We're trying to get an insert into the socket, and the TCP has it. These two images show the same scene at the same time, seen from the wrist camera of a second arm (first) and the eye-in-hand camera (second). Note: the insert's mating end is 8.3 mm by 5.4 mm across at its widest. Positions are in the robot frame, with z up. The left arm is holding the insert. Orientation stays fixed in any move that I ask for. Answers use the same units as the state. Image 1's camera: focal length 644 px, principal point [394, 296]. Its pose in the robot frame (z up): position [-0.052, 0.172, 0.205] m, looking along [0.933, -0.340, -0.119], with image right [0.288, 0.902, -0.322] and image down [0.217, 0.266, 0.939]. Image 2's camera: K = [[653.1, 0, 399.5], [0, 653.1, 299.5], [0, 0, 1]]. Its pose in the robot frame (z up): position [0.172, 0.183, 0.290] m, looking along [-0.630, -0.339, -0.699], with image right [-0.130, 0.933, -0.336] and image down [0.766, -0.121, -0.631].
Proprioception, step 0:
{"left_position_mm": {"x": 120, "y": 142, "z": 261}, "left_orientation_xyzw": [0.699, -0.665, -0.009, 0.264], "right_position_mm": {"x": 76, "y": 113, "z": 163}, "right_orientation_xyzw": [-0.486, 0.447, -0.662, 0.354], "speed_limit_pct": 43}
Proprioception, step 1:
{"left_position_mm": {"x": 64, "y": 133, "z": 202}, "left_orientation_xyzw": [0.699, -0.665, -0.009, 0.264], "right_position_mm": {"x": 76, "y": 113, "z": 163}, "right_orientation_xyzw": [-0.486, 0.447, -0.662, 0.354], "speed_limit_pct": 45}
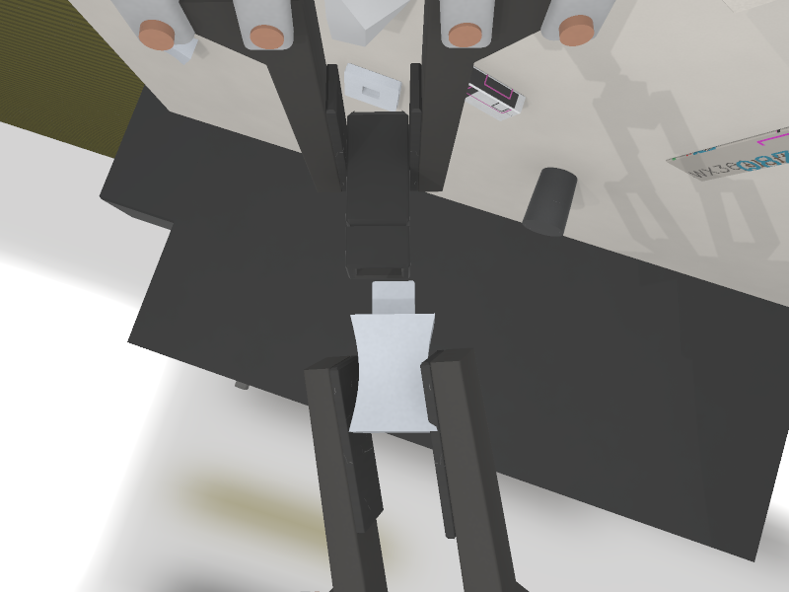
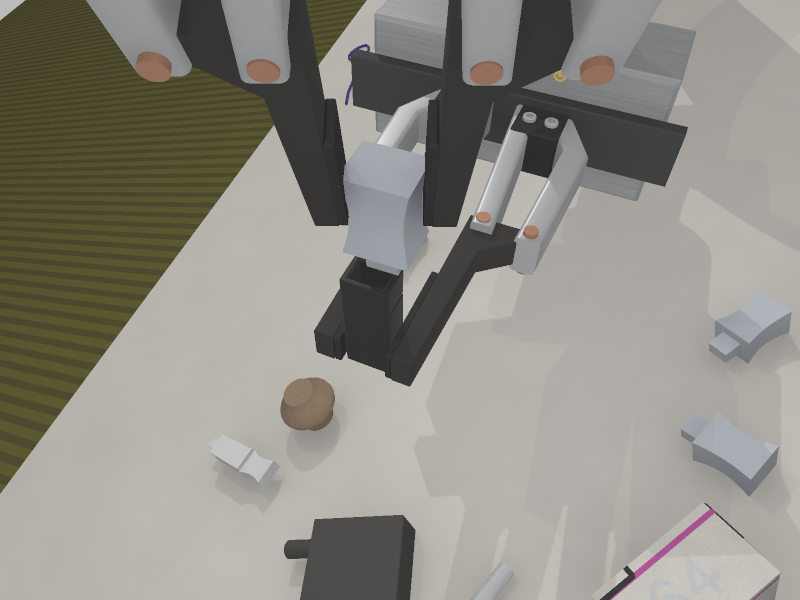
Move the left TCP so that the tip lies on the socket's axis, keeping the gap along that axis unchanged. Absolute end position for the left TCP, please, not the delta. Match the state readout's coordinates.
{"x": 65, "y": 130, "z": 203}
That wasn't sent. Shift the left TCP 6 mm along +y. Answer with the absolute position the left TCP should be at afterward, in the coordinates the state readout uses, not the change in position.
{"x": 64, "y": 139, "z": 202}
